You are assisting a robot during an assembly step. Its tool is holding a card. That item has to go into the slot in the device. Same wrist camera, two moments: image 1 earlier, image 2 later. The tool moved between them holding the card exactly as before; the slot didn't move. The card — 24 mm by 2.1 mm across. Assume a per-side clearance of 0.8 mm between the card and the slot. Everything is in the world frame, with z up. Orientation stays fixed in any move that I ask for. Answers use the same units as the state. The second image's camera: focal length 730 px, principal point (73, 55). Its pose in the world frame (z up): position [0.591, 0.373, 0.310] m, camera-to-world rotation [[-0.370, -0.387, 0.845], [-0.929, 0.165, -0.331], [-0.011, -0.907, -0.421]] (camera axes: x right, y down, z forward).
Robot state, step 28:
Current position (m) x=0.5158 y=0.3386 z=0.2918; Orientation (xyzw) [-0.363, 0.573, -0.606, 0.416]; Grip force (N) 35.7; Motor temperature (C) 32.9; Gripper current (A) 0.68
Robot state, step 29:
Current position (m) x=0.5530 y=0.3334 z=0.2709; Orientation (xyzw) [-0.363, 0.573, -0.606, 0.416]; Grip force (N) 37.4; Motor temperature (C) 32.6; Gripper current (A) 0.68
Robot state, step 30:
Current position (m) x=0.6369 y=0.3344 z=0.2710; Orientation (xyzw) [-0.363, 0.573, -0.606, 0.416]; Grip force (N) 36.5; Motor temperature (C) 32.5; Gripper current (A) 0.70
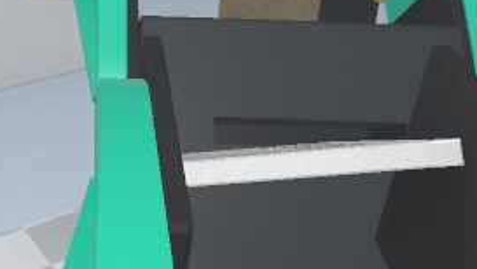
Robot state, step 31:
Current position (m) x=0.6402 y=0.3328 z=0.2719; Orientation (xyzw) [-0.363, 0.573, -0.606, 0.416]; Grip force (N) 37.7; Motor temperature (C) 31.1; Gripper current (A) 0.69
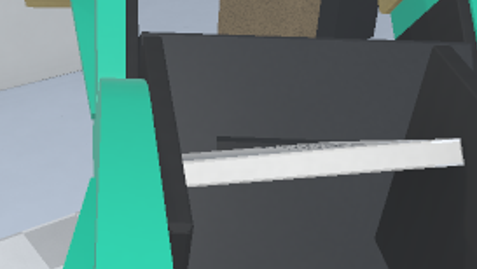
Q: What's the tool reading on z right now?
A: 0.2719

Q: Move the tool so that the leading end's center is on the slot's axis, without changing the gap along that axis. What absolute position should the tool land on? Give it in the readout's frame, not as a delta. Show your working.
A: Now at x=0.6402 y=0.3328 z=0.2719
Move by x=-0.0038 y=-0.0103 z=0.0004
x: 0.6402 - 0.0038 = 0.6364
y: 0.3328 - 0.0103 = 0.3225
z: 0.2719 + 0.0004 = 0.2723
Final answer: x=0.6364 y=0.3225 z=0.2723

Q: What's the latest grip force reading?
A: 37.7 N

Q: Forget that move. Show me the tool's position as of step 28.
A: x=0.5158 y=0.3386 z=0.2918
